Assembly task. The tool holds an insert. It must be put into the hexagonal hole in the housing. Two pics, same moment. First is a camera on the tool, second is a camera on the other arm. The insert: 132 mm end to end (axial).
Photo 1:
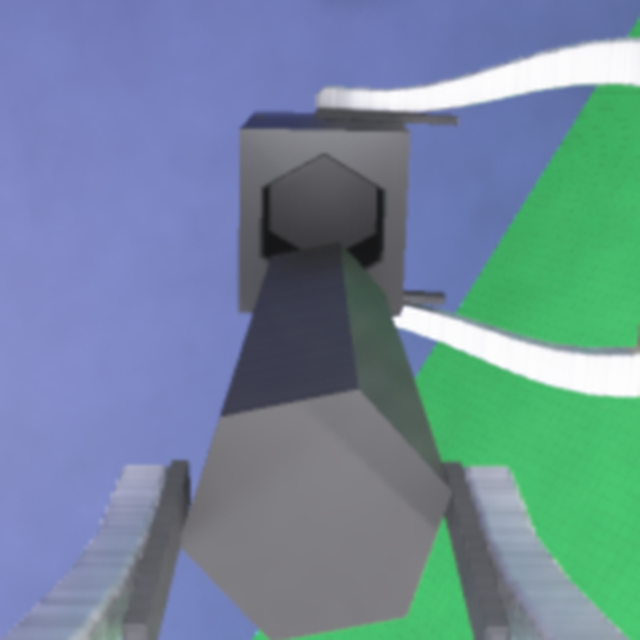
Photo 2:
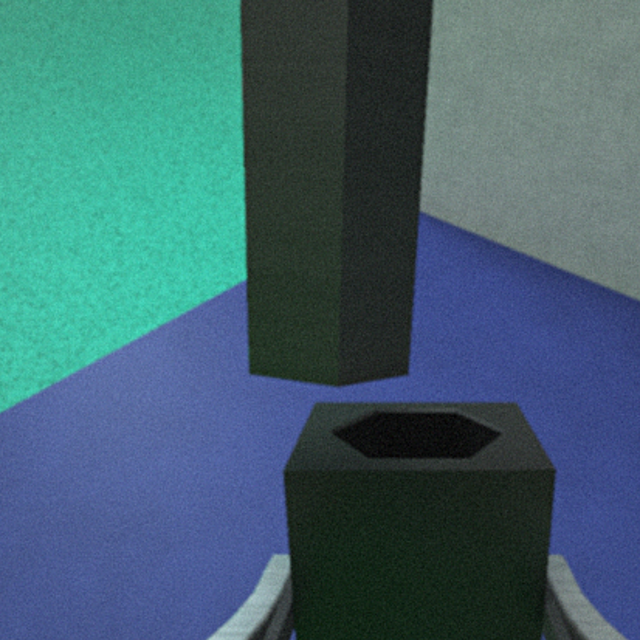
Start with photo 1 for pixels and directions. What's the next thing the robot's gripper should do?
Swing the insert's rear end 4 degrees toward the bottom of the picture, pivoting on its tip. Twist it 17 degrees counterclockwise, as seen from its rear end. Shift the insert 0.9 mm right and 17.2 mm toward the top of the picture. Then slide it straight in.
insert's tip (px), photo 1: (317,307)
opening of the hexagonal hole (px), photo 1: (322,224)
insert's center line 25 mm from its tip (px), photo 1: (317,329)
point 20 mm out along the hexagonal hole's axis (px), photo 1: (321,240)
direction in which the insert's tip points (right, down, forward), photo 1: [0.02, -0.16, 0.99]
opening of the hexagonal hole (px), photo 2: (418,430)
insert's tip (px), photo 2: (326,363)
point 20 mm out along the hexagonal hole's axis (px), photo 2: (418,327)
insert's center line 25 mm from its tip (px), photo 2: (328,222)
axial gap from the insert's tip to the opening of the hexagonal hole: 13.0 mm
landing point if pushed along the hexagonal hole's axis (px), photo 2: (329,430)
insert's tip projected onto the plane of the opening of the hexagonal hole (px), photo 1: (318,294)
